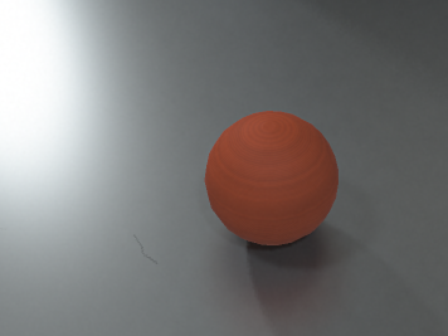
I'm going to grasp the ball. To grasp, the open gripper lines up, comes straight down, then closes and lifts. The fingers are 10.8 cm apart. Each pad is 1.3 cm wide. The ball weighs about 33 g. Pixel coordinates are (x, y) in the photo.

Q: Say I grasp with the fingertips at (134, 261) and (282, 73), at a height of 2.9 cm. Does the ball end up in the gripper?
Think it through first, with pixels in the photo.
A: Way in: clear.
The fingers overlap it by 1.4 cm from their tips.
They meet a corner or a slope.
That's too steep for friction to hold.
Answer: No.
